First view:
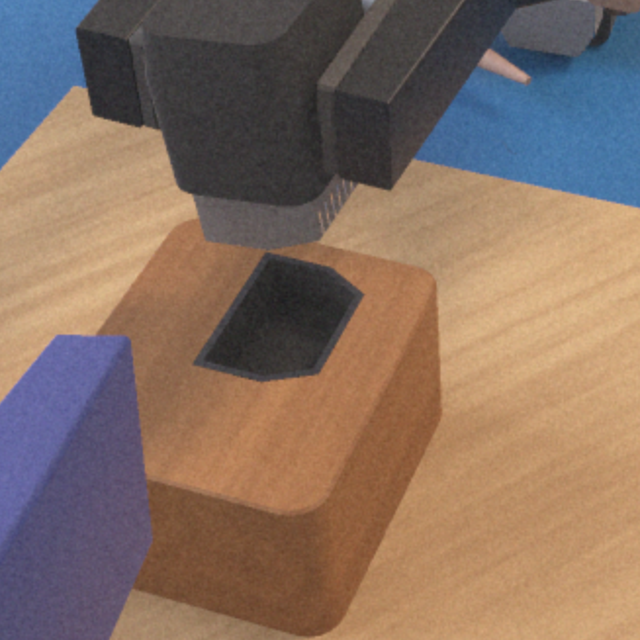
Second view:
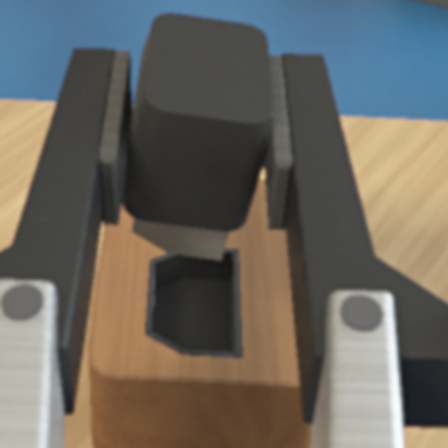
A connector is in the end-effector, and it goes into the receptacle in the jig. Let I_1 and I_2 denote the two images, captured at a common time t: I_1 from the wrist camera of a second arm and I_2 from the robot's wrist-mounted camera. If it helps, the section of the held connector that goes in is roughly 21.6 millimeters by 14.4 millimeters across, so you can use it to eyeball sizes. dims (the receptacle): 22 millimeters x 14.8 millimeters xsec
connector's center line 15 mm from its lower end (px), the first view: (270, 99)
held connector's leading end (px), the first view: (293, 199)
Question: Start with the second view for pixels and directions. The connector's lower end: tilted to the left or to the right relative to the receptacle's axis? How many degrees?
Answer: left, 7°
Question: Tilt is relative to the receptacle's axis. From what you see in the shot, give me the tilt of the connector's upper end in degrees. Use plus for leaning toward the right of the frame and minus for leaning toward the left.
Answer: 7°
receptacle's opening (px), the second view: (194, 297)
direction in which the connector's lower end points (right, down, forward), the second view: [-0.16, 0.76, 0.63]
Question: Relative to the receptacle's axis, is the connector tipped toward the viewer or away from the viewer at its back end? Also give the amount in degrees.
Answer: toward, 2°
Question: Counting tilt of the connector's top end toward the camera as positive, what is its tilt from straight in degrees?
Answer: 2°
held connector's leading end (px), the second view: (178, 203)
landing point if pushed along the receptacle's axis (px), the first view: (309, 329)
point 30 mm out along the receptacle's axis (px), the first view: (262, 149)
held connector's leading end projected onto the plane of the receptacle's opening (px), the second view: (172, 293)
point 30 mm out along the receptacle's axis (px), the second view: (203, 178)
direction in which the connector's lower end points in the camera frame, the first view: [0.08, 0.73, 0.68]
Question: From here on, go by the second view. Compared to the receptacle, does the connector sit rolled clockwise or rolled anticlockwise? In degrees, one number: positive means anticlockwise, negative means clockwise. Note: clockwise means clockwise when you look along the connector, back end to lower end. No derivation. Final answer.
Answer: 0
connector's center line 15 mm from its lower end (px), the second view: (192, 138)
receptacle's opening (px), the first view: (285, 319)
